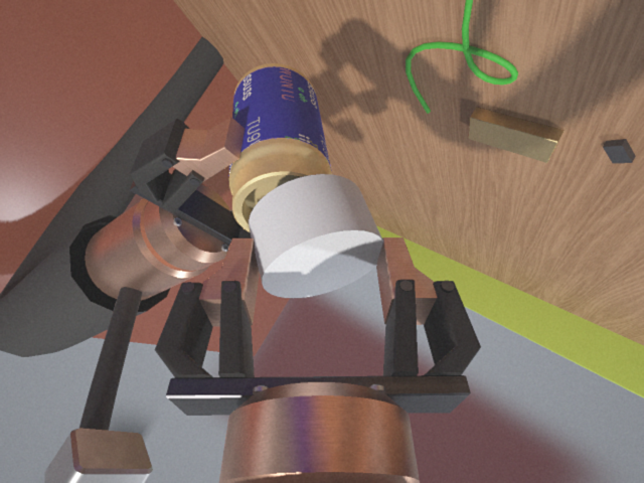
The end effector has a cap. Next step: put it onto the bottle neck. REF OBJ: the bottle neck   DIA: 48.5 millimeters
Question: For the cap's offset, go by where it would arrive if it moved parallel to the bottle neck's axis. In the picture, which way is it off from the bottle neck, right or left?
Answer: right

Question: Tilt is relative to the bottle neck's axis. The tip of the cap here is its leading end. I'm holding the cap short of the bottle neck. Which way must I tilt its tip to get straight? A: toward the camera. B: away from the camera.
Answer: B

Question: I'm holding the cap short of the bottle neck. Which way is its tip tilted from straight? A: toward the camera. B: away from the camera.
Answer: A

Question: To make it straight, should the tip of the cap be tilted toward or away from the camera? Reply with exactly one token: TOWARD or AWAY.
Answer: AWAY

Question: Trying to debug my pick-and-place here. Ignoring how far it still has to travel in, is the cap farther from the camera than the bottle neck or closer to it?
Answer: Closer

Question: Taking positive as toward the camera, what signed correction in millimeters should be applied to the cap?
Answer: -3.5 mm

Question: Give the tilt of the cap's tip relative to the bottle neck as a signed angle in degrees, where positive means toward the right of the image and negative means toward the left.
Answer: -10°
